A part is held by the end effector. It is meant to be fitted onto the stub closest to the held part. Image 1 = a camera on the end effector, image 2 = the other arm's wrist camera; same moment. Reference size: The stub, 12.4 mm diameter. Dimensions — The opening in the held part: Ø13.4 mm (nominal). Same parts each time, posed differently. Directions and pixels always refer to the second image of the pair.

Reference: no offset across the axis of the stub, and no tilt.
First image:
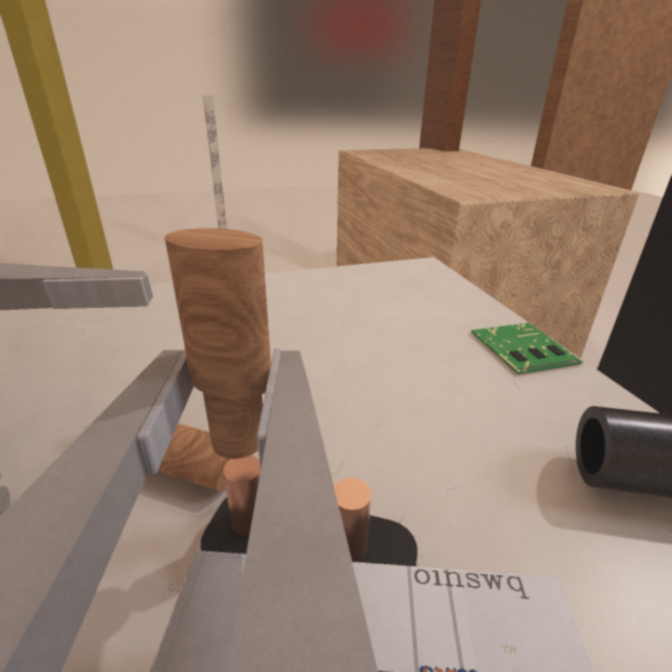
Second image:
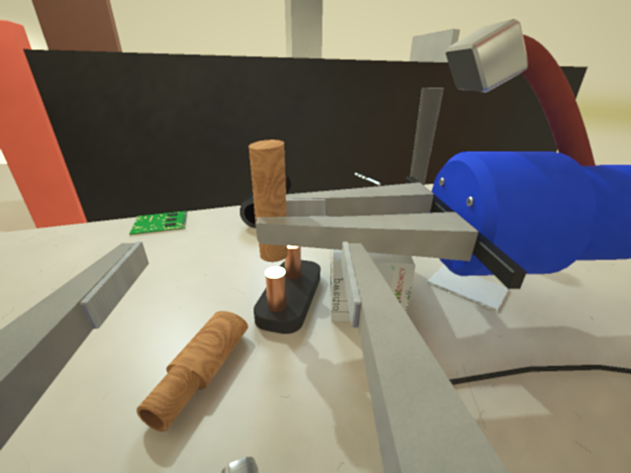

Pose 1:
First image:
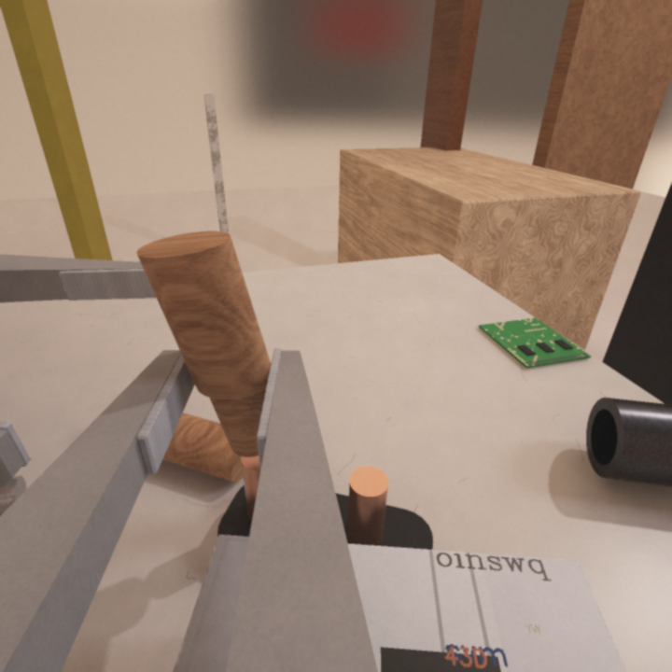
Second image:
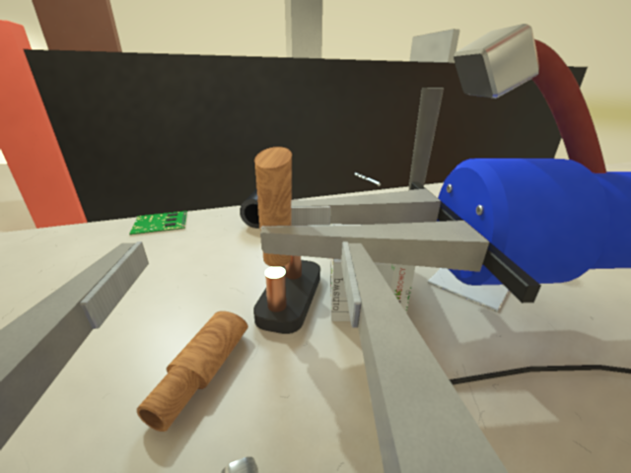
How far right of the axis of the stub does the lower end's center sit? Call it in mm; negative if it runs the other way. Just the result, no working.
1.8
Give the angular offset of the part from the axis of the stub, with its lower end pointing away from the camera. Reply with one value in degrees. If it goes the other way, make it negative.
11
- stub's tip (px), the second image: x=275, y=272
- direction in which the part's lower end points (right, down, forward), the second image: [-0.05, 0.78, 0.62]

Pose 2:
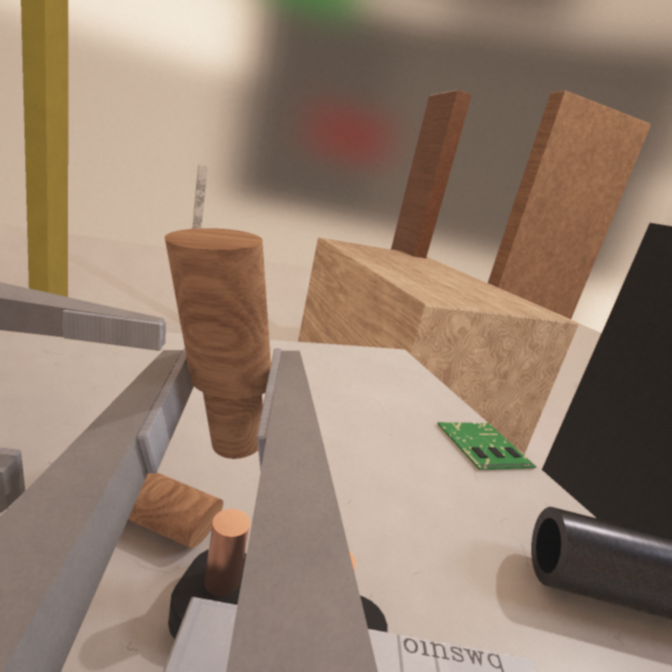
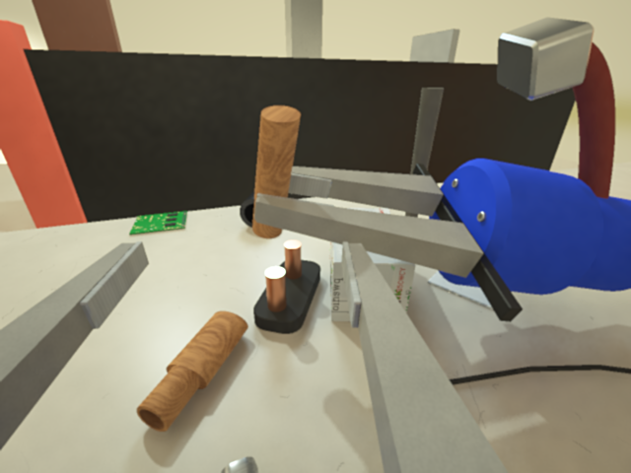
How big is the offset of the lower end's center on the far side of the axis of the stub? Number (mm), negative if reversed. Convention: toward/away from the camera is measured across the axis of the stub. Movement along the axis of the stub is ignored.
-1.7
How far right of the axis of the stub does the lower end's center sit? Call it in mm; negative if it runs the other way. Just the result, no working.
-2.8
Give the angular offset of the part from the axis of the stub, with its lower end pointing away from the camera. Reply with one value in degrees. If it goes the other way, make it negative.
12
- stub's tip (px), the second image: x=275, y=272
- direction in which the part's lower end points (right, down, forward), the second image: [-0.19, 0.77, 0.61]

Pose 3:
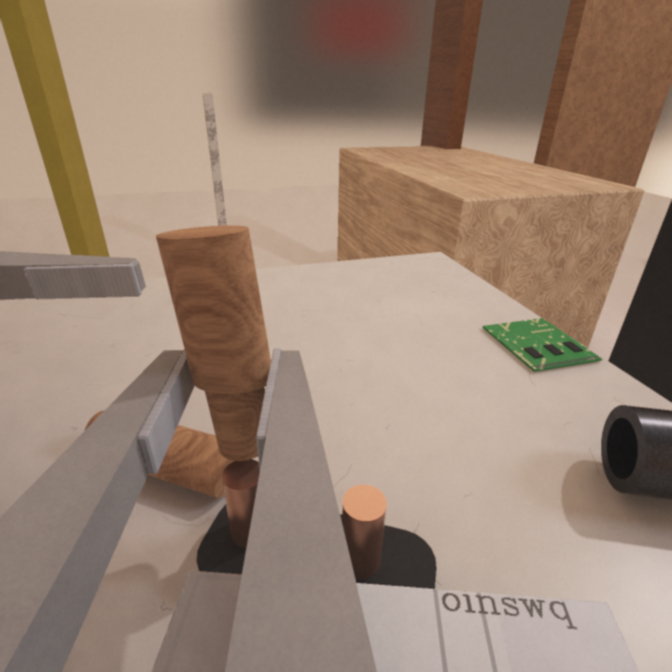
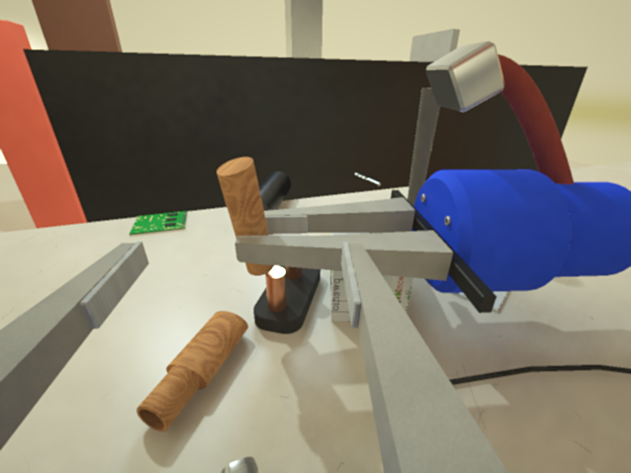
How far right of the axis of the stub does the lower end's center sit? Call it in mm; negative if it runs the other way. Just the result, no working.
-8.4
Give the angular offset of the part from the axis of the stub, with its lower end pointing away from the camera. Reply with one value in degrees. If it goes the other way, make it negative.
5
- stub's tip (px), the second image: x=275, y=272
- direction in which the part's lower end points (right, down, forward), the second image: [0.09, 0.83, 0.55]

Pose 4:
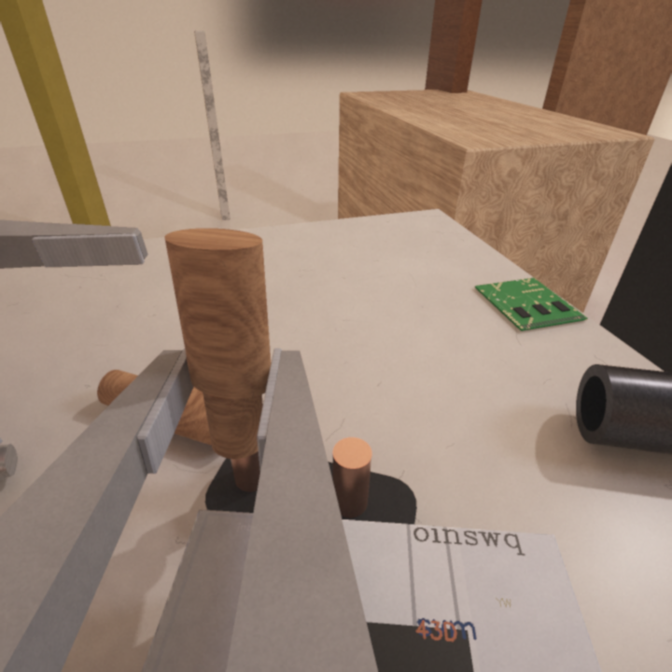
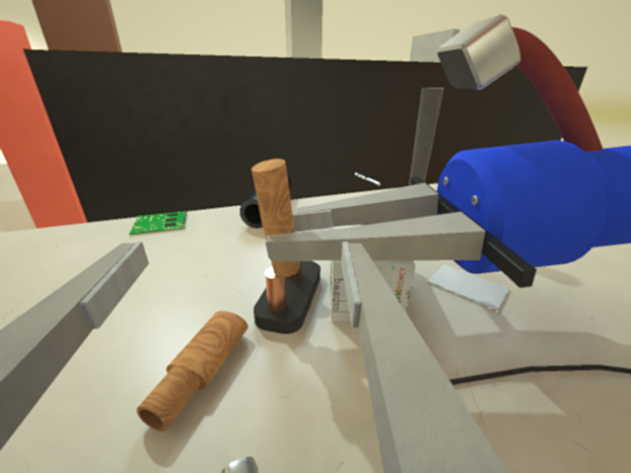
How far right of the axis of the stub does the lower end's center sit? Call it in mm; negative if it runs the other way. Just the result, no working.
7.1
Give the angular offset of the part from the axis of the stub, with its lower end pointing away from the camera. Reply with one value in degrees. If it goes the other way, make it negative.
-1
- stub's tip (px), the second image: x=275, y=272
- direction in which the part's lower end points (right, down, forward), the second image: [0.10, 0.88, 0.46]
